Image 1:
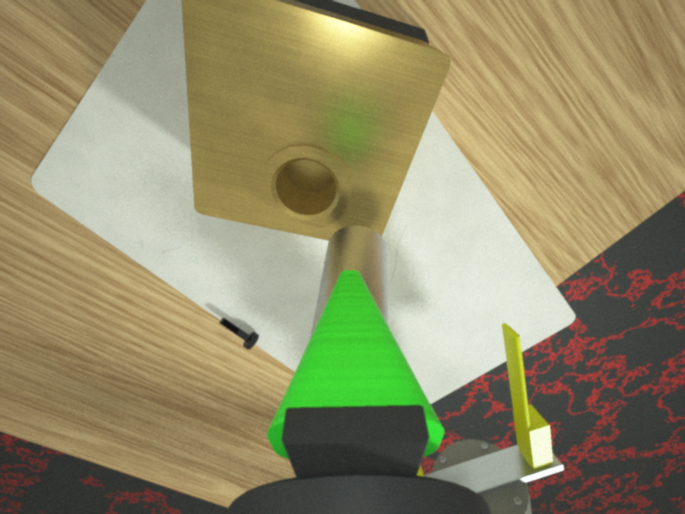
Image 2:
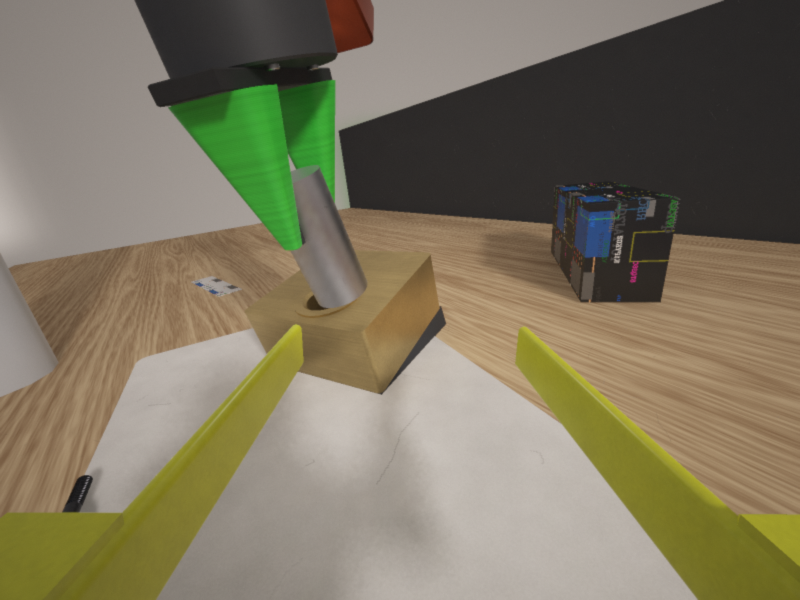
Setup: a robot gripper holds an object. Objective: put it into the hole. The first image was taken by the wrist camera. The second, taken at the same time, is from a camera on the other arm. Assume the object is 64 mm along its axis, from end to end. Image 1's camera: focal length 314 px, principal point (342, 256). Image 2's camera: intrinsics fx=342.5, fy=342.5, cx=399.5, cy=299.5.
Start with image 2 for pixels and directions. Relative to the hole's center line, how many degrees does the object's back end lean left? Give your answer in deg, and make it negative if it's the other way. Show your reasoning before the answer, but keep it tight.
Leading end at (342, 291)
50 mm back along its center line: (302, 206)
If it were straight, that would be at (312, 202)
The difference has a component of 11.2 px left
At about 2.14 px/mm, that's 11.2 / 2.14 = 5.2 mm
Its back end leans asin(5.2 / 50) = 6° that way, so its leading end points right
Final answer: 6

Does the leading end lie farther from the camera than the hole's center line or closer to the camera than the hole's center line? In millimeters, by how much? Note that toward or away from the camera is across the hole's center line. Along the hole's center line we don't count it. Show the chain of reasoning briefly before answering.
Image 2: leading end at (342, 291), hole at (327, 295)
Image 1: leading end at (356, 249), hole at (305, 191)
Let g be the gap along the axis, d the offset away from image 2's camera, and s the offset to the right in image 2
s ≈ 9.3 mm
In image 2 it looks -0.3 mm out along the axis: 0.89 g + 0.45 d - 0.01 s = -0.3
In image 1 it looks 21.1 mm out along the axis: 0.48 g - 0.59 d - 0.66 s = 21.1
Solving: g = 16.4 mm, d = -32.8 mm
Final answer: closer, 32.8 mm
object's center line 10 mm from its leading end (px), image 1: (355, 263)
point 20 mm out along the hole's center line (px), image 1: (300, 212)
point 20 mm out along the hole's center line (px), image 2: (317, 268)
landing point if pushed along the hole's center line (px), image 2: (350, 315)
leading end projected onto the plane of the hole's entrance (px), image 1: (356, 230)

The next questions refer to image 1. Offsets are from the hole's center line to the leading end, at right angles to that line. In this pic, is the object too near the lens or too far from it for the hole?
Too far

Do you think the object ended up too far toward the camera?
No
